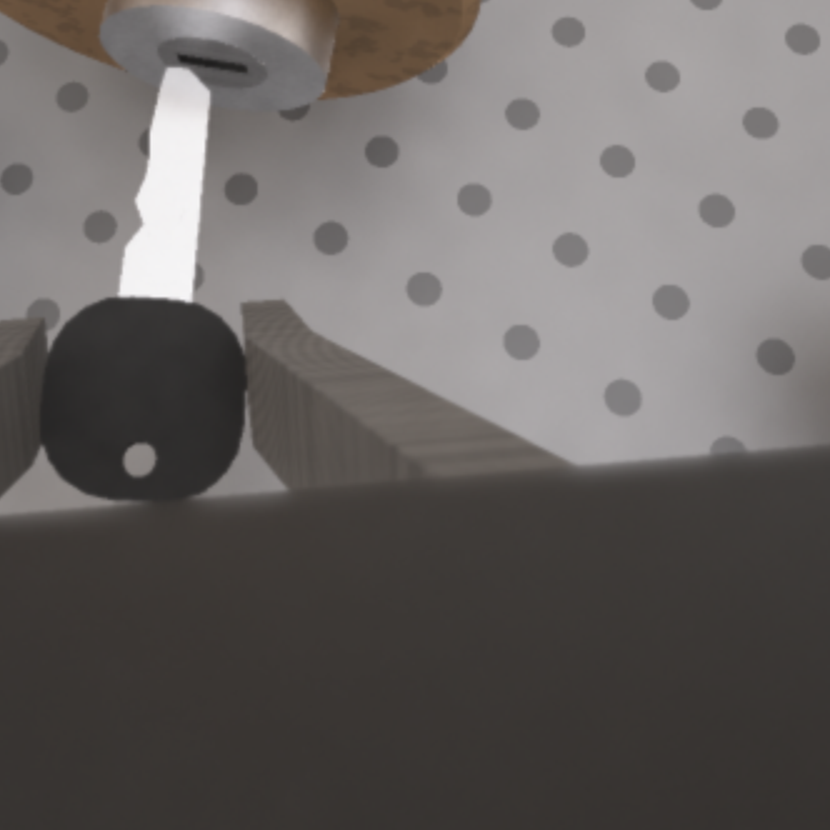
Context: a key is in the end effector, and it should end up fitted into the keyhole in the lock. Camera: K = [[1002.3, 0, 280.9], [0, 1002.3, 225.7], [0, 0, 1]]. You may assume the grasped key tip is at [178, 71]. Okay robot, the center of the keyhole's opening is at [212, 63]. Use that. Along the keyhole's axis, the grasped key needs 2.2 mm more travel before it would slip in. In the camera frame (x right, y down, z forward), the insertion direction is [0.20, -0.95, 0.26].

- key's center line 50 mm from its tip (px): [139, 461]
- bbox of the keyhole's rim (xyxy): [176, 53, 248, 73]
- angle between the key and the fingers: 64.7°
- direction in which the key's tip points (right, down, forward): [0.06, -0.96, 0.28]
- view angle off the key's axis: 65.3°
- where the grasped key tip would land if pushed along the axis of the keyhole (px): [181, 56]
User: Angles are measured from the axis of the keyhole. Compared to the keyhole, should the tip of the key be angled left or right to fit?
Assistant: Right.
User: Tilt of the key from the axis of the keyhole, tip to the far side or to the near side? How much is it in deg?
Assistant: far side, 2.8°
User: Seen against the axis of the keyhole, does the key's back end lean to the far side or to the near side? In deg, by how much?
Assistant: near side, 2.8°
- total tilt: 8.0°
